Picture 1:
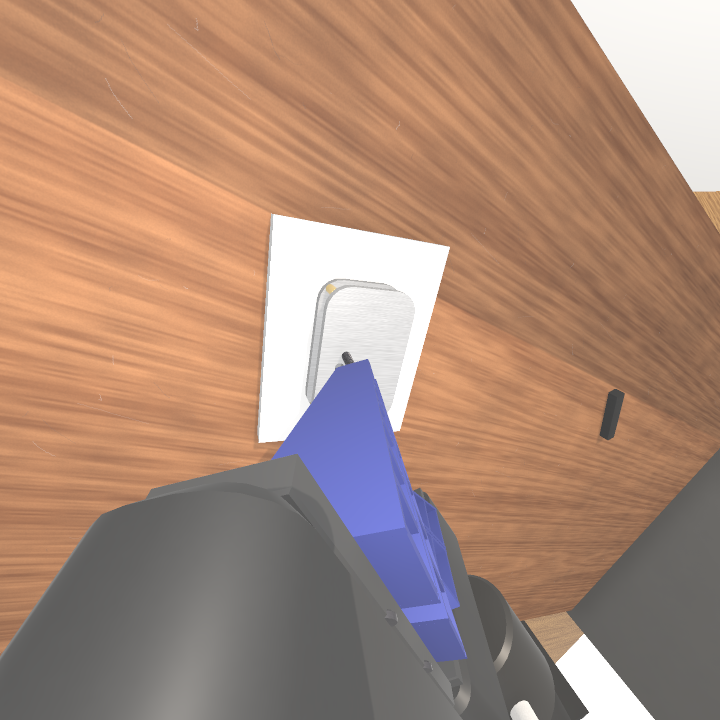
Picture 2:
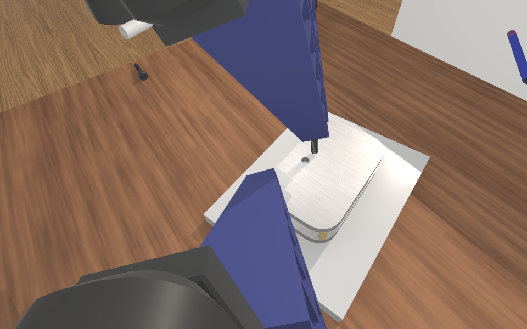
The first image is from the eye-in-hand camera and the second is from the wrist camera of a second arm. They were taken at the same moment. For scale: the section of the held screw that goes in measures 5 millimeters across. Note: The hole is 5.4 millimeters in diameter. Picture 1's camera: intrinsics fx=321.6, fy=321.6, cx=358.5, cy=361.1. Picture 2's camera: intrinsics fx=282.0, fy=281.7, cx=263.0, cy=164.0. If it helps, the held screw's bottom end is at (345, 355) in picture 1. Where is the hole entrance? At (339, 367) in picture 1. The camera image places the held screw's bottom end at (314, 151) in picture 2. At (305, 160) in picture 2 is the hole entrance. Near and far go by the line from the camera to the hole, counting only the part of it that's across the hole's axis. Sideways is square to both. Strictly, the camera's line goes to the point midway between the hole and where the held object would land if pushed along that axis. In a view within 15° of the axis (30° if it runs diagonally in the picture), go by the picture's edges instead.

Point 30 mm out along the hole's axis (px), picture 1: (357, 394)
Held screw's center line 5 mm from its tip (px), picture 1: (348, 359)
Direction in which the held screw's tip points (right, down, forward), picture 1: [-0.27, -0.50, 0.82]
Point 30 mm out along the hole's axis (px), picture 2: (309, 128)
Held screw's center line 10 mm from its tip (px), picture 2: (314, 141)
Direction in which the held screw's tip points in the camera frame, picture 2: [0.15, 0.58, 0.80]
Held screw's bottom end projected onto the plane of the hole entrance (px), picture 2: (314, 153)
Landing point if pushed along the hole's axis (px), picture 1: (344, 353)
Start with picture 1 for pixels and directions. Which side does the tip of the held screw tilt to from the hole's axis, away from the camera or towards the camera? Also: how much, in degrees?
1° towards
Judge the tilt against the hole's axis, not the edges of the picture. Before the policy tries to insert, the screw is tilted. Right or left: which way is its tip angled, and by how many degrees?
Right, 6 degrees
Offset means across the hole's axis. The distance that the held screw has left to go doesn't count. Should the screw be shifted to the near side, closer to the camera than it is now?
No
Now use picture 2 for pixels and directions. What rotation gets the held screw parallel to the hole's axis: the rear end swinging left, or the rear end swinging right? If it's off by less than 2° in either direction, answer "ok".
Right
